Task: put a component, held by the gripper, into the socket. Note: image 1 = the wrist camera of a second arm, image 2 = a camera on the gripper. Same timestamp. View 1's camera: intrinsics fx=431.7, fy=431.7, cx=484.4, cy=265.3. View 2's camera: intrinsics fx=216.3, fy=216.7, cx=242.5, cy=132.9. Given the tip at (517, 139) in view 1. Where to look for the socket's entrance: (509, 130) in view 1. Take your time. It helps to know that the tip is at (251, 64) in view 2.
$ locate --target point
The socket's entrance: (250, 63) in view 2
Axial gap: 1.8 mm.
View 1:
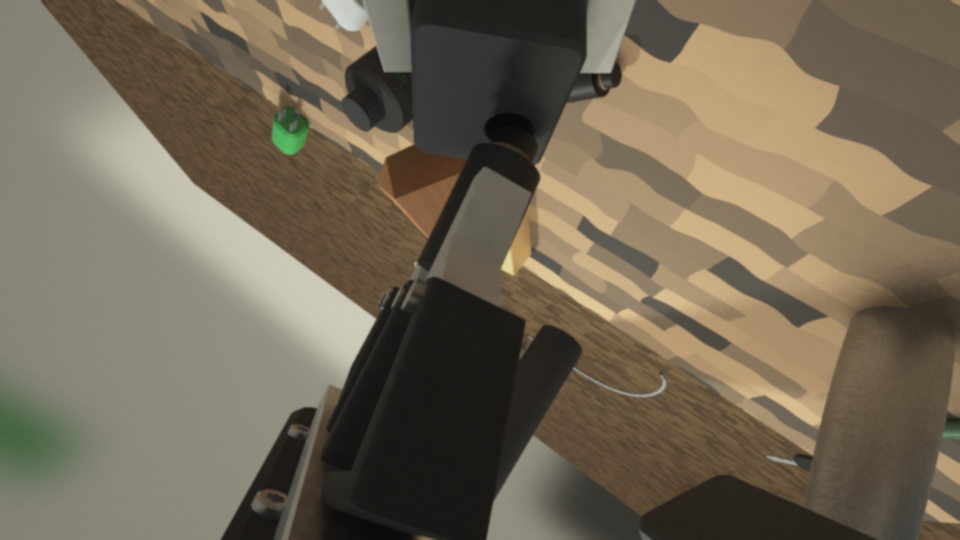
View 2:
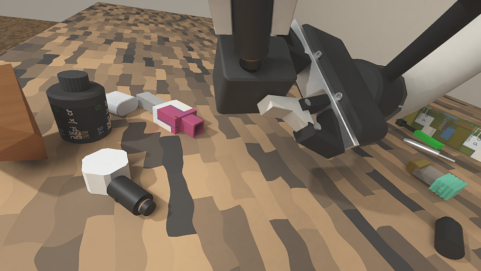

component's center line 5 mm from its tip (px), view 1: (508, 159)
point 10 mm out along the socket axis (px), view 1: (506, 170)
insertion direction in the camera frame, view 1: [0.08, -0.93, 0.35]
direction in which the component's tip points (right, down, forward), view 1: [0.40, -0.89, 0.20]
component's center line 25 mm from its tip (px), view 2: (252, 5)
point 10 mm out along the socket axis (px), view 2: (255, 47)
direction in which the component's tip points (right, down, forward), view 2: [0.01, 0.67, 0.74]
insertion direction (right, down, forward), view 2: [-0.21, 0.42, 0.88]
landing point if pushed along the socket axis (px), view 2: (250, 67)
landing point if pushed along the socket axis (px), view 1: (518, 133)
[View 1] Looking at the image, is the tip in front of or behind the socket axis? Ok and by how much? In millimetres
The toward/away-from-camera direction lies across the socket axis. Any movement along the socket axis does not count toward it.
behind, 0.7 mm
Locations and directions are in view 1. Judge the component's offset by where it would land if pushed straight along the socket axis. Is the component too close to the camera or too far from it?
Too far
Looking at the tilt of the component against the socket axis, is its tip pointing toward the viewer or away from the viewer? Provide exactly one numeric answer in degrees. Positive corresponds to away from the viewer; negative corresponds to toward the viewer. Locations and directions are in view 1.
-7
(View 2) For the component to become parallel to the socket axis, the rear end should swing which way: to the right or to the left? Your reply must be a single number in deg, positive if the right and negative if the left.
16
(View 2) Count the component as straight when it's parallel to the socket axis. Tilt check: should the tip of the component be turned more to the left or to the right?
left
